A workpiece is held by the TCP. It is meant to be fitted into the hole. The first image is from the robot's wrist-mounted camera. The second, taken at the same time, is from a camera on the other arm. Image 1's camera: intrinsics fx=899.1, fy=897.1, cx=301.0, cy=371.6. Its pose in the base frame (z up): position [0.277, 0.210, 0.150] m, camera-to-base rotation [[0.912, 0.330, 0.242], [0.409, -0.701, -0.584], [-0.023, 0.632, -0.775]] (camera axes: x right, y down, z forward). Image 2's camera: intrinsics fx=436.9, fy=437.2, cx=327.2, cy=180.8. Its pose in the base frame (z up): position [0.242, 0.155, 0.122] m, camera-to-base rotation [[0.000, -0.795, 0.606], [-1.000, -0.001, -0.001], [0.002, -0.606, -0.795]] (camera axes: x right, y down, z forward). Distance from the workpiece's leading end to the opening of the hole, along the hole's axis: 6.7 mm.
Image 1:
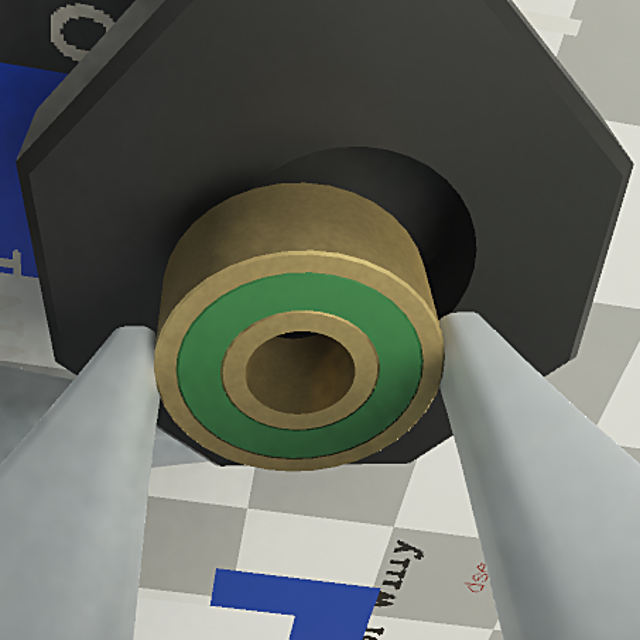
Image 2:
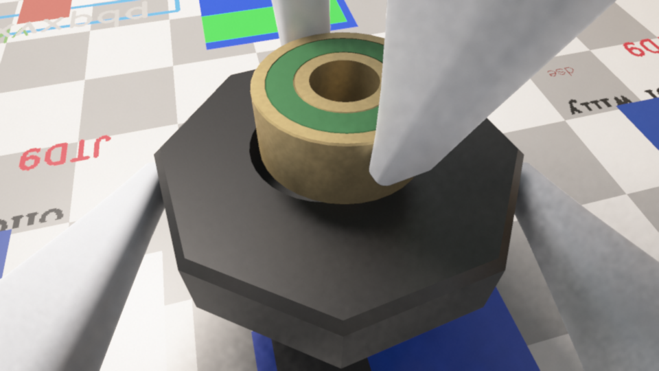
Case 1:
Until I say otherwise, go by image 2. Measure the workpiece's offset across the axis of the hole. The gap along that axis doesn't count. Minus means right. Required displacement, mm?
3.4 mm

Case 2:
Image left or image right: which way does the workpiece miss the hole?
Image right
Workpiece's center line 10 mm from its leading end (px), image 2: [343, 98]
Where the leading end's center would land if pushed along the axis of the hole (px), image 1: [292, 268]
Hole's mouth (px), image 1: [347, 264]
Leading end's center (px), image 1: [295, 299]
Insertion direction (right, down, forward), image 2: [0.00, 0.67, 0.75]
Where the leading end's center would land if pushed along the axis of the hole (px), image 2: [341, 163]

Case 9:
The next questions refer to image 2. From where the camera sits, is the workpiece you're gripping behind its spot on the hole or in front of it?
In front

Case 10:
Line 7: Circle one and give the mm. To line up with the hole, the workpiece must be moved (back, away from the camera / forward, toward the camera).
Back, away from the camera, 6.2 mm
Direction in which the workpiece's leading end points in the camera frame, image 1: [-0.05, -0.65, 0.75]
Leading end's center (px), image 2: [342, 139]
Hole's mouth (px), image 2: [325, 142]
